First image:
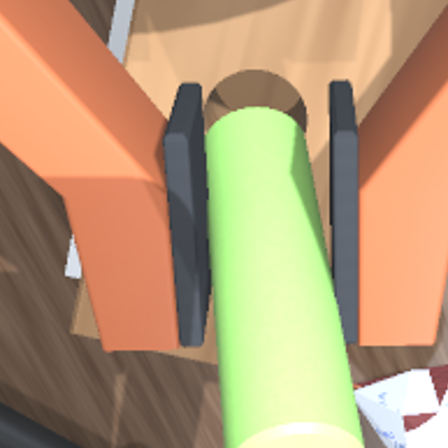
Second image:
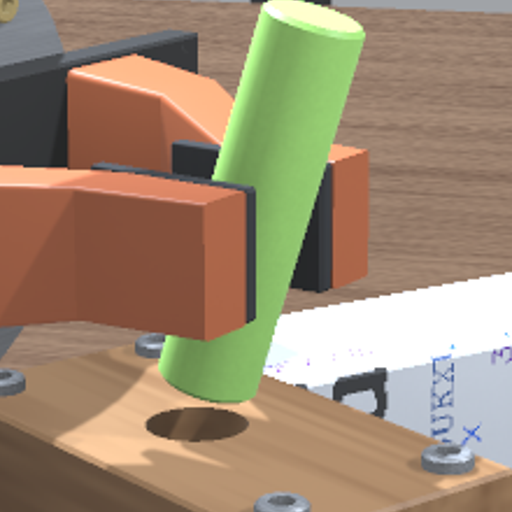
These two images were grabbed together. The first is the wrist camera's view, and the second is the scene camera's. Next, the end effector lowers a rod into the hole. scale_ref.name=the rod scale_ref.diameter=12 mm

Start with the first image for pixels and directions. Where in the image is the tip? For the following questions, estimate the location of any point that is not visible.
(254, 147)

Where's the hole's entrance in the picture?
(255, 119)

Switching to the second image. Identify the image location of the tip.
(206, 383)

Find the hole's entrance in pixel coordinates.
(196, 424)

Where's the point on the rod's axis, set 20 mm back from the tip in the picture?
(252, 227)

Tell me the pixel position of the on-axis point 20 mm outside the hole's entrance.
(195, 260)

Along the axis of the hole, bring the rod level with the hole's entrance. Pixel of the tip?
(206, 426)

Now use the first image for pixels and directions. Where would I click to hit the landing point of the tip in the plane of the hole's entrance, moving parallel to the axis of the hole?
(255, 131)

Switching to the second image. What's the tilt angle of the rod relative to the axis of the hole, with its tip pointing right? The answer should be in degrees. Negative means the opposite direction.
-16

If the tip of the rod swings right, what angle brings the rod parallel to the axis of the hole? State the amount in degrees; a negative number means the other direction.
16

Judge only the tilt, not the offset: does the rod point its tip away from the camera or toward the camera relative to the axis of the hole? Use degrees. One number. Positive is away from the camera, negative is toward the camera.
5

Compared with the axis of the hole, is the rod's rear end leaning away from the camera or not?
No
